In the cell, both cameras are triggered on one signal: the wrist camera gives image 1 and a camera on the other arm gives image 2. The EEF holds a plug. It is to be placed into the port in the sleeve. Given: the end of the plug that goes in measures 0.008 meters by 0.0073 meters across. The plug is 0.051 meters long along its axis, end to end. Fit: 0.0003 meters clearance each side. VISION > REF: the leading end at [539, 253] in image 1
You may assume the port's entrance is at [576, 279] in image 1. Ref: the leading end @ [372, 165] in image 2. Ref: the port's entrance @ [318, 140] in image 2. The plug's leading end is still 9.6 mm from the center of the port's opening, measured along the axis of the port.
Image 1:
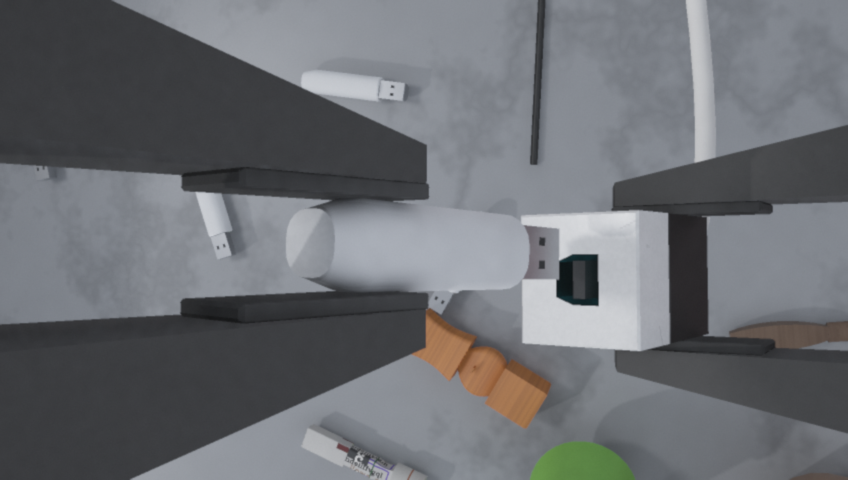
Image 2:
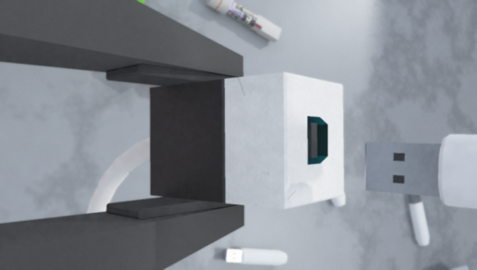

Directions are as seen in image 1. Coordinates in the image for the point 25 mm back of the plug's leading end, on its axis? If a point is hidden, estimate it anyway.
[447, 249]

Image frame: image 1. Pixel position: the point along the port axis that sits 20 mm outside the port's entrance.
[514, 283]

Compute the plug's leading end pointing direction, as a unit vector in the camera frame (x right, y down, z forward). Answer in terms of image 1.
[0.61, 0.04, 0.79]

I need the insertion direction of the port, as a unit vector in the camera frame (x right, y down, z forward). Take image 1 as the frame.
[0.60, 0.01, 0.80]

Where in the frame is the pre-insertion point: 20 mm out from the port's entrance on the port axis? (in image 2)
[432, 139]

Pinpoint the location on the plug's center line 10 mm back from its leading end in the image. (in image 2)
[433, 168]

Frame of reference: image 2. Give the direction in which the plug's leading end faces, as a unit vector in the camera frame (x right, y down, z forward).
[-0.79, -0.01, 0.61]

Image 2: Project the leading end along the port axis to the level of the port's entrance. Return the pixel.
[322, 164]

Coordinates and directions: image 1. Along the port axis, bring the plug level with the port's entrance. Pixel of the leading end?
[567, 253]

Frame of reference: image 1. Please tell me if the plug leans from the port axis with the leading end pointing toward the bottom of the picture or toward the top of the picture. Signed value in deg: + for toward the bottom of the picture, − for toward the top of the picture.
1

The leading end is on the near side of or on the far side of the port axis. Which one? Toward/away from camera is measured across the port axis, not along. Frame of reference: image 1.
far side

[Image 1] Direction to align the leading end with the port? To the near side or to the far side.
near side

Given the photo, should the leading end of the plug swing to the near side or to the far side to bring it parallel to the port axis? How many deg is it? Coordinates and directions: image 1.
0°

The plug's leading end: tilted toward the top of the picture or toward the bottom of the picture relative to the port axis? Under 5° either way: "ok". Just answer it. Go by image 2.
ok

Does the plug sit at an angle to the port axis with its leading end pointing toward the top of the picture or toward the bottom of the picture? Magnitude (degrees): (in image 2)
1° up
